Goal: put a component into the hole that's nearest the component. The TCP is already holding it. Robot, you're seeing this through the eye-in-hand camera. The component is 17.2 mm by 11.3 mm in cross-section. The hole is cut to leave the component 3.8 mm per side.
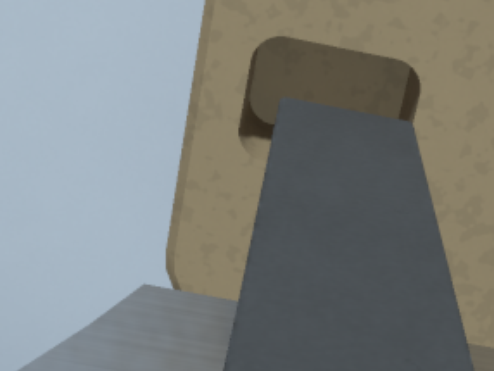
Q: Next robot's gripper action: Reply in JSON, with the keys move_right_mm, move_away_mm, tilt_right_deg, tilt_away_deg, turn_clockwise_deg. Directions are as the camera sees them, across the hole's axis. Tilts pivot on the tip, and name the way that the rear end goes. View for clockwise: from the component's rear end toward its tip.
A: {"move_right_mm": -1.5, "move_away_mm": 0.0, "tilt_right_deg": 0, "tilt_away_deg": 0, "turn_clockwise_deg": 0}
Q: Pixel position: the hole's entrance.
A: (328, 111)
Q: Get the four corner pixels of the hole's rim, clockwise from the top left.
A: (255, 30), (427, 65), (397, 187), (233, 155)
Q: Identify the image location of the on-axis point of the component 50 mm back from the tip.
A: (339, 340)
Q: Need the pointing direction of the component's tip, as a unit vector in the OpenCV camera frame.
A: [0.00, -0.36, 0.93]
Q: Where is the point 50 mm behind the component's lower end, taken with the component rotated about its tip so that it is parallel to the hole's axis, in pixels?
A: (338, 339)
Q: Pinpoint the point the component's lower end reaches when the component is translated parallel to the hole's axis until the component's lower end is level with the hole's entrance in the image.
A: (339, 111)
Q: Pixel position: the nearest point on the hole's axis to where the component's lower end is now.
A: (327, 150)
